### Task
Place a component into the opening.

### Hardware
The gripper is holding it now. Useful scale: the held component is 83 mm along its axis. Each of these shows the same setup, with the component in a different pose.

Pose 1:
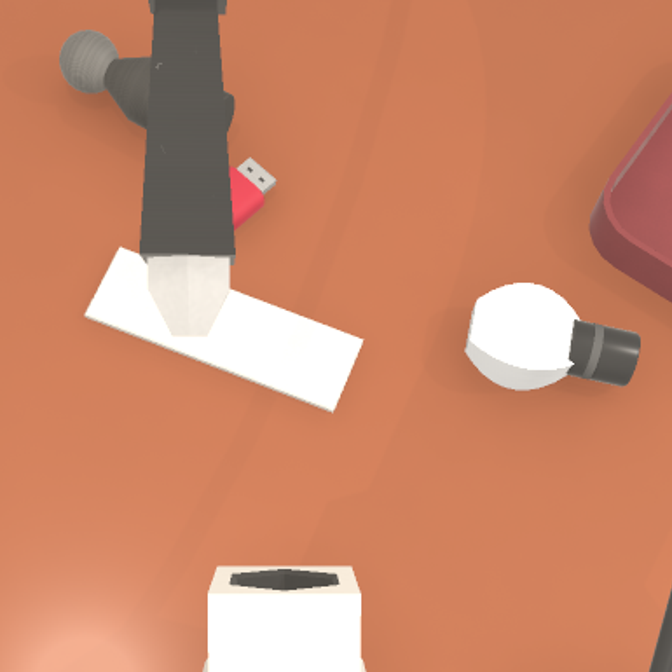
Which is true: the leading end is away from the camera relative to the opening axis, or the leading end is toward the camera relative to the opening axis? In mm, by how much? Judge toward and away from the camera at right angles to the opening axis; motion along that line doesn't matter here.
away, 11 mm

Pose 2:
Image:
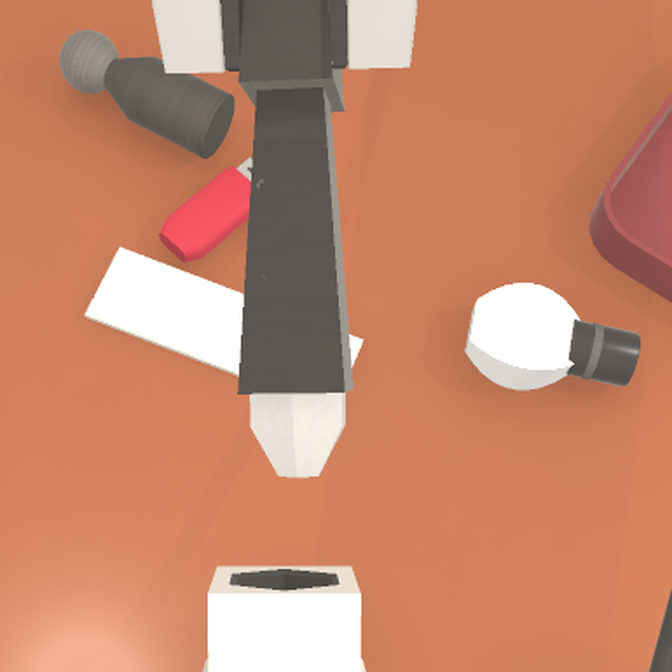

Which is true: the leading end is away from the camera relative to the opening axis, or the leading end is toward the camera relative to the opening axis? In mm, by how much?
toward, 6 mm

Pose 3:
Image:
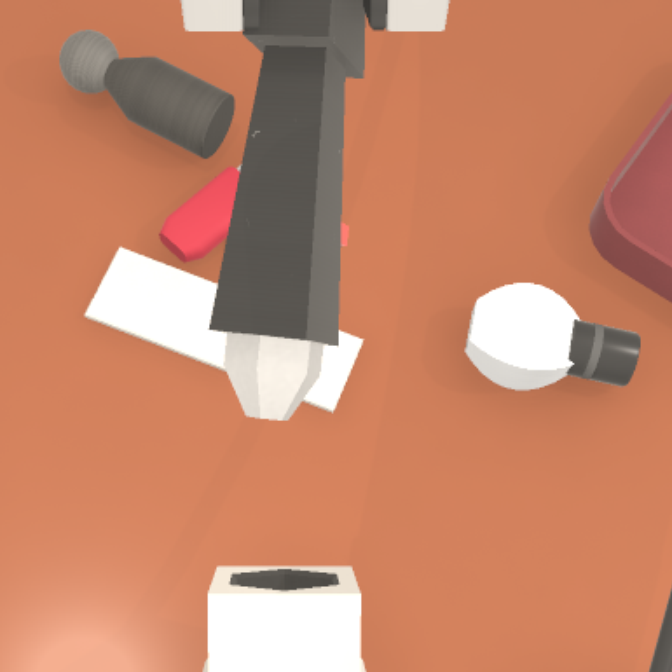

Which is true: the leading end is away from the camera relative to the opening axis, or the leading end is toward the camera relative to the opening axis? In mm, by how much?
away, 1 mm

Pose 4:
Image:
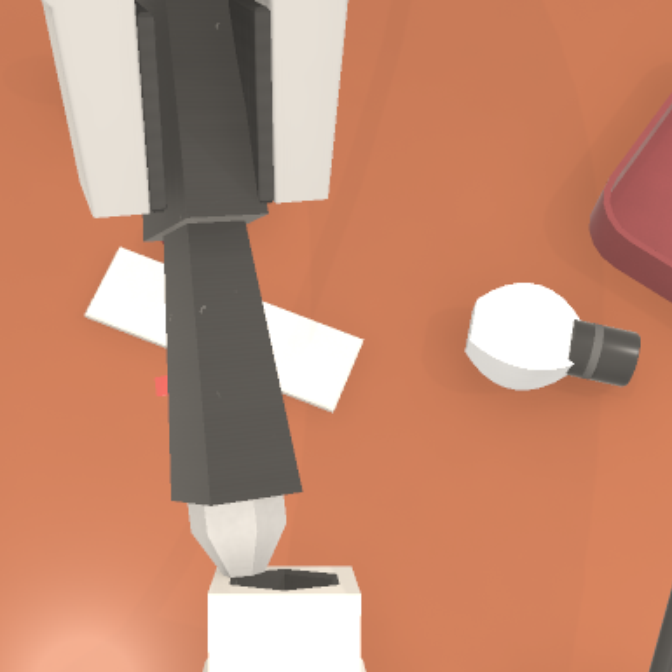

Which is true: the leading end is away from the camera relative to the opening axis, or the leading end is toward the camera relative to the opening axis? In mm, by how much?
away, 1 mm

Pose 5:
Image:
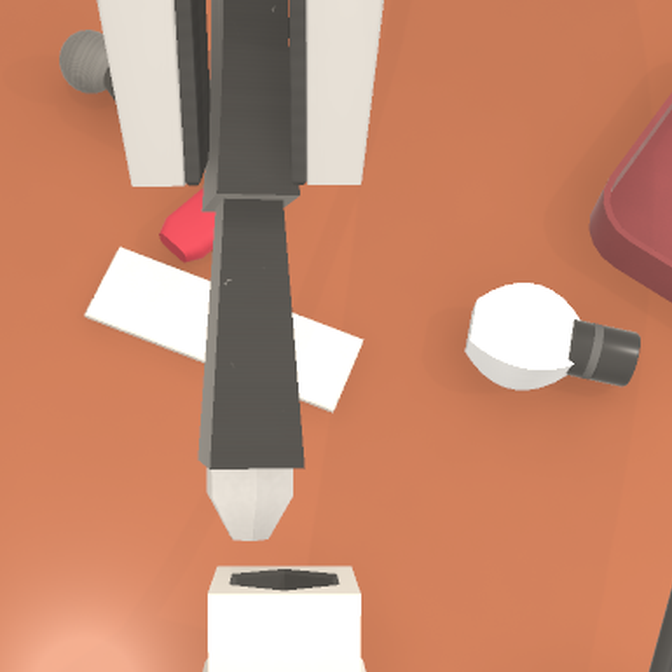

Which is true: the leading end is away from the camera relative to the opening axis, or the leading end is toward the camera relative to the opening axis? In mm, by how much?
away, 7 mm

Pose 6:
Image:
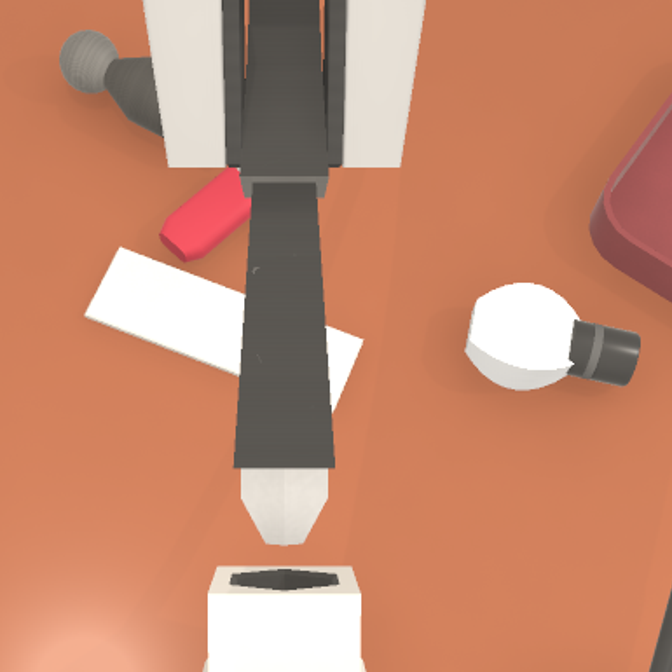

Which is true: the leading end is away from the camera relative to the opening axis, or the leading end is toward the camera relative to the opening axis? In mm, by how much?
0 mm

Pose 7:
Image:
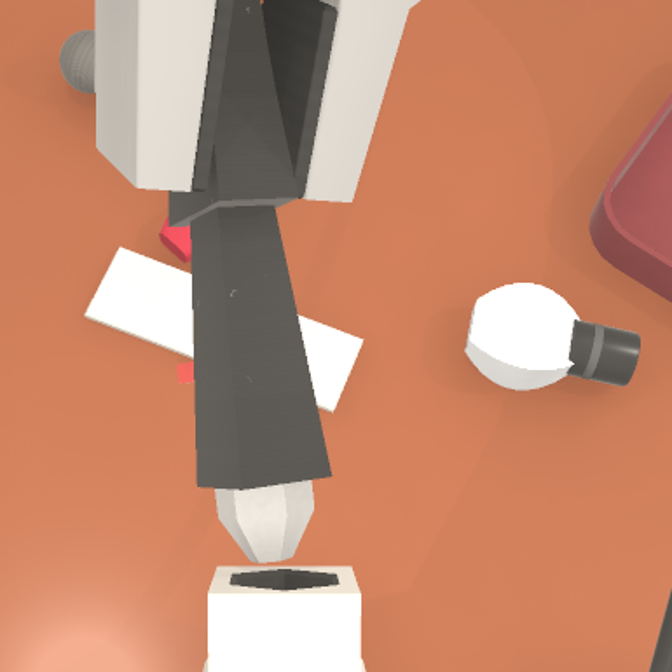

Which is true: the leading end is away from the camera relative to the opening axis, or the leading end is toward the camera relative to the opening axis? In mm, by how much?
away, 1 mm

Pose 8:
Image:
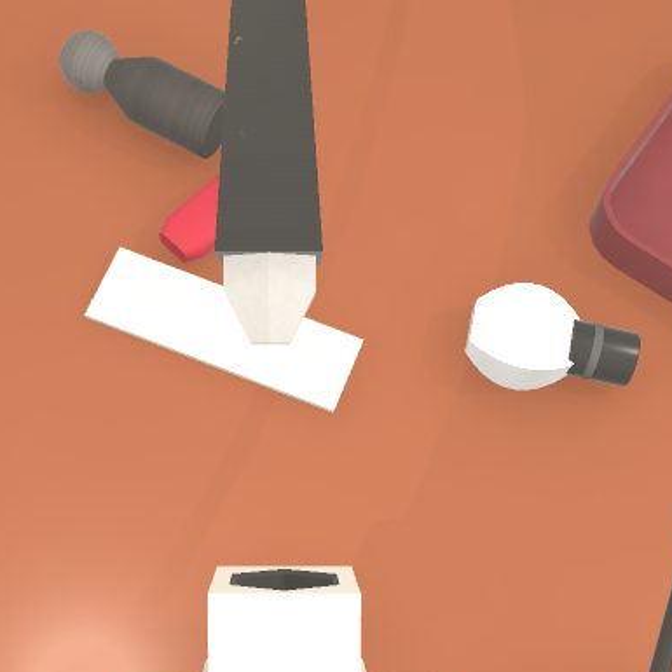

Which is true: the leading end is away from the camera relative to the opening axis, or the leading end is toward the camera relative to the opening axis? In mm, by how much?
toward, 4 mm
